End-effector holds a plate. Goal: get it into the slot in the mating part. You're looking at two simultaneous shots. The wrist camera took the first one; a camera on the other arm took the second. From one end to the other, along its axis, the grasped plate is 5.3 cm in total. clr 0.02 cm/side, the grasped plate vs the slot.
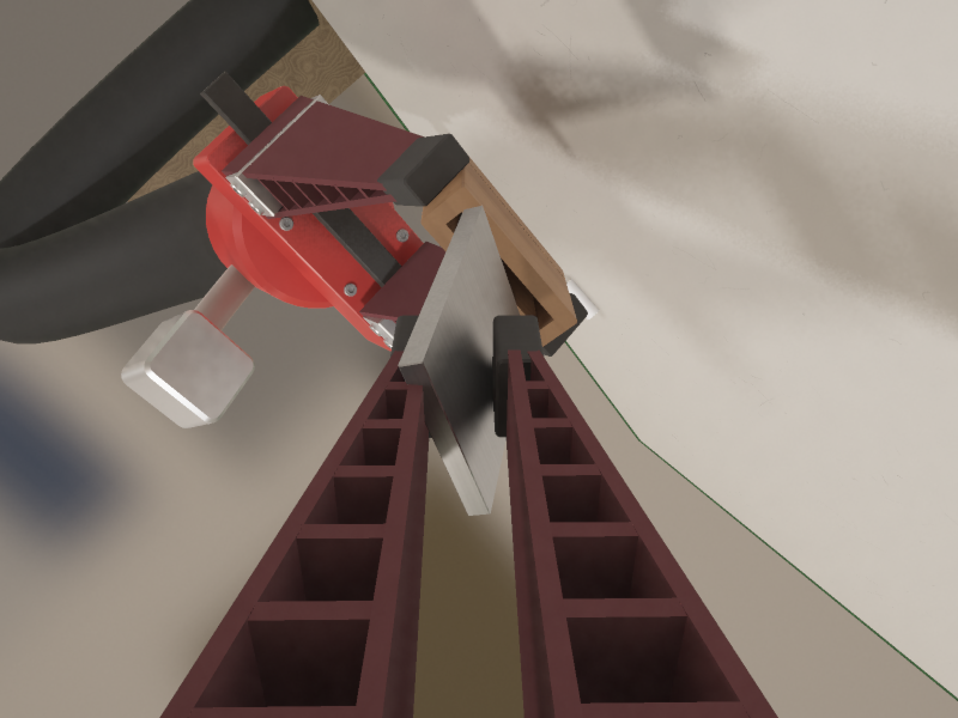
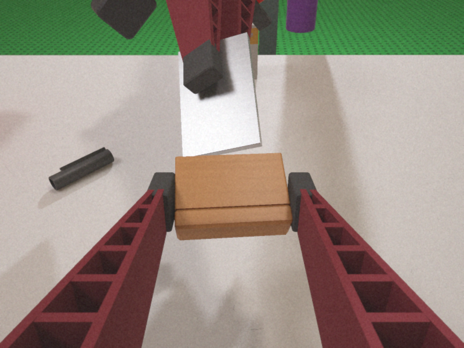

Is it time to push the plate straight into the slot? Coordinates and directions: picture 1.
No. Tilt the plate's back end 11 deg right and 6 deg toward the camera, pivoting on its leading end. Roll it 21 deg counterclockwise, as seen from its back end. Move the plate 1.0 mm right and 2.0 mm away from the camera. Then slide it straight in.

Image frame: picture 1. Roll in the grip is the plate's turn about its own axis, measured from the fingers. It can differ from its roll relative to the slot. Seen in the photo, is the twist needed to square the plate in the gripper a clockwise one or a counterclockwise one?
It's a clockwise twist.

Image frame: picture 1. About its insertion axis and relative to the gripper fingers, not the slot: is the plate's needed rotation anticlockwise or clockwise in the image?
clockwise

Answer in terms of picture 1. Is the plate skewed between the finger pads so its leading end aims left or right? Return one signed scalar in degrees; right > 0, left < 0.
11
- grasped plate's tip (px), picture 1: [497, 276]
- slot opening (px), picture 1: [501, 273]
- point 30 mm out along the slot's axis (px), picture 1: [508, 337]
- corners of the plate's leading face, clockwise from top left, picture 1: [464, 209], [482, 204], [527, 336], [510, 339]
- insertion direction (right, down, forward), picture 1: [-0.02, -0.50, 0.86]
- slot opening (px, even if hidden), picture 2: [228, 163]
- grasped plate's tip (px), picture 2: [222, 152]
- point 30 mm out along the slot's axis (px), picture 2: [223, 107]
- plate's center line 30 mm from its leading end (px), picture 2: [216, 89]
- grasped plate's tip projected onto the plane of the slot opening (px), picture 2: [222, 163]
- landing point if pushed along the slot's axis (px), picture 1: [496, 265]

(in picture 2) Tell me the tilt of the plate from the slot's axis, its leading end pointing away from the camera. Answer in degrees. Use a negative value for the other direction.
13
